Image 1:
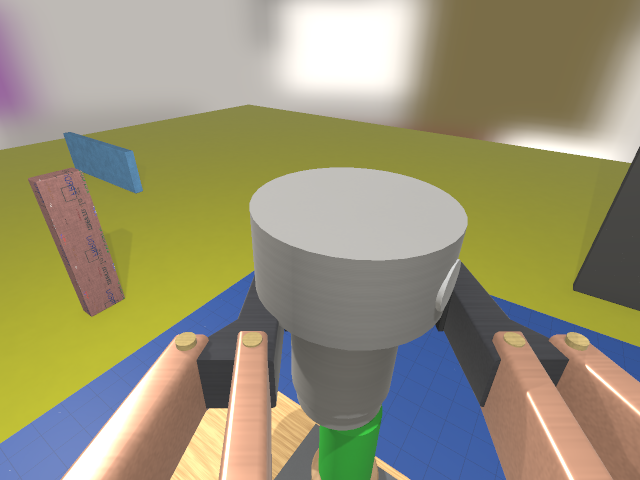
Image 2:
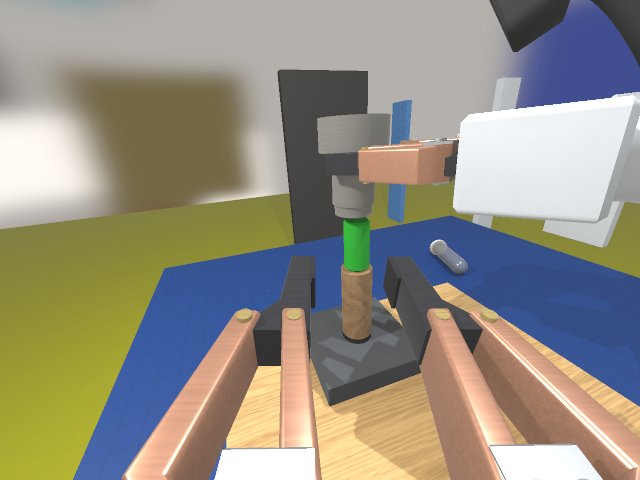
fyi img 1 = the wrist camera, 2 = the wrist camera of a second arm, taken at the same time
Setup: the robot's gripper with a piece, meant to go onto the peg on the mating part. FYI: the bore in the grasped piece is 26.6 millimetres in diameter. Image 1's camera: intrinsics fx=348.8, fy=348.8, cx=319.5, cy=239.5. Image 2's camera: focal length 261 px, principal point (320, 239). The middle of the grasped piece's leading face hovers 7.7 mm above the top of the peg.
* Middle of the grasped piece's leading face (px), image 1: (339, 388)
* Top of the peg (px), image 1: (351, 402)
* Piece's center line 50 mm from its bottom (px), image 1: (348, 287)
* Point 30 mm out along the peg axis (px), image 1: (357, 349)
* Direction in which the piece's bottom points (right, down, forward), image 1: [-0.03, 0.86, 0.51]
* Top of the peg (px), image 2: (356, 219)
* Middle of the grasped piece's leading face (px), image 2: (353, 213)
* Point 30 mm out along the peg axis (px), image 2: (356, 187)
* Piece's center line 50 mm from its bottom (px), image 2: (353, 155)
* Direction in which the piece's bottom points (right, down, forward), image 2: [0.05, 0.93, 0.37]
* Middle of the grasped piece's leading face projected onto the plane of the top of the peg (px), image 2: (353, 221)
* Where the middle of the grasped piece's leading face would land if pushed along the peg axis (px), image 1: (338, 401)
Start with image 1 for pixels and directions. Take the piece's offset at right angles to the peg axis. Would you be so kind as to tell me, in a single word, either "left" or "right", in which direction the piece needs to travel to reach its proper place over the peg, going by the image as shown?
right
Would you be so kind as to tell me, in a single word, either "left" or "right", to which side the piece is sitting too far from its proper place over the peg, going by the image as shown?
left
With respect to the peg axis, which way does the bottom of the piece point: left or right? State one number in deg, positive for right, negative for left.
-1
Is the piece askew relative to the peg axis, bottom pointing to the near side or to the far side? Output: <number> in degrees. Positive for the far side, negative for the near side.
0
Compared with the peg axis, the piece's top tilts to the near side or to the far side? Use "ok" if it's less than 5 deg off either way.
ok
